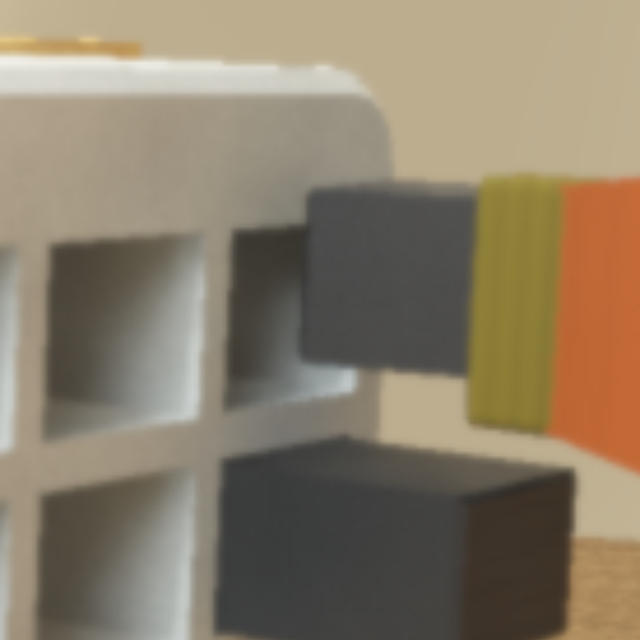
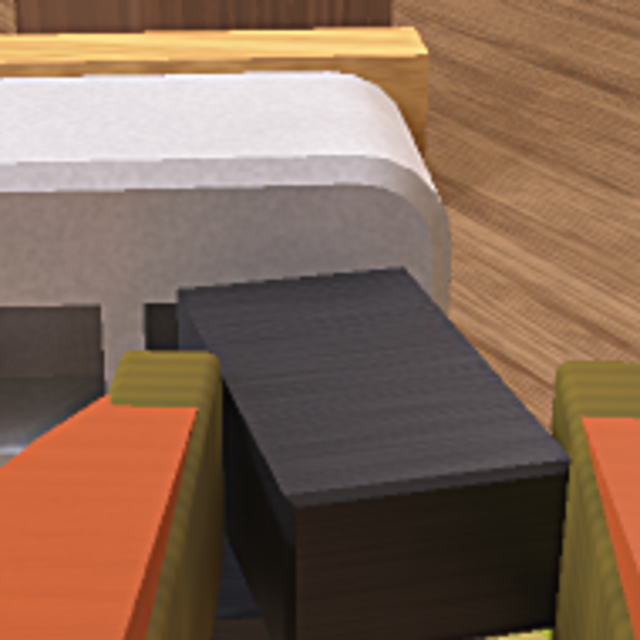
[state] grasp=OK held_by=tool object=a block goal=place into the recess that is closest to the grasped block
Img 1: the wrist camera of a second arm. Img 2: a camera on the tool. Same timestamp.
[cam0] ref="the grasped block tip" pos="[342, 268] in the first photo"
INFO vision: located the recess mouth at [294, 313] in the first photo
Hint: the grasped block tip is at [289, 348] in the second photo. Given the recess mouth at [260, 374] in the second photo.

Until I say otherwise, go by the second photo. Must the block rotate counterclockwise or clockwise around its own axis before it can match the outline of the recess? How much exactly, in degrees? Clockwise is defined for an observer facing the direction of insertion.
0°
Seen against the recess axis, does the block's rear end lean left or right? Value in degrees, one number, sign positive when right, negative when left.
10
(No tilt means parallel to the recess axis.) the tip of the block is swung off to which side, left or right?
left
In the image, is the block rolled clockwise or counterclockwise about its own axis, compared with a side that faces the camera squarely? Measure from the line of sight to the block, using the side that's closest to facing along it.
Clockwise
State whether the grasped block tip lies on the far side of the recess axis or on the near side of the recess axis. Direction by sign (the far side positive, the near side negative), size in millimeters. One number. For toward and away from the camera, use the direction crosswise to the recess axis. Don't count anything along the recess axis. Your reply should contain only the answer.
-3
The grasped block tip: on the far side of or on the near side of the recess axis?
Near side
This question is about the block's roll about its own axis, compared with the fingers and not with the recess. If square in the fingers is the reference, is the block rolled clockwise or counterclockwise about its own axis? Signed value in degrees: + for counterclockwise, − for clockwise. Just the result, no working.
0
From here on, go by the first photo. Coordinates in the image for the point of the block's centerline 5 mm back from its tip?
[400, 272]
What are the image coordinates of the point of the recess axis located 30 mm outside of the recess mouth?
[631, 348]
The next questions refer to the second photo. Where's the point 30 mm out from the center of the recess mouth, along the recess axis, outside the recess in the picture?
[283, 544]
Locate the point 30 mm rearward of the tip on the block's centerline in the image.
[393, 511]
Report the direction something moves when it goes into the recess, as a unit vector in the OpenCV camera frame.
[-0.06, -0.47, 0.88]
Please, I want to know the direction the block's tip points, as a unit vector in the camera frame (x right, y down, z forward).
[-0.24, -0.45, 0.86]
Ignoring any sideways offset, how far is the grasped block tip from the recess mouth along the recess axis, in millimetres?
3 mm
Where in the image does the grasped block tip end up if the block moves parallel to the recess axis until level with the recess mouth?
[287, 335]
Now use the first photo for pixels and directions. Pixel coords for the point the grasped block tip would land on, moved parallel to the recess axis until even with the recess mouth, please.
[312, 265]
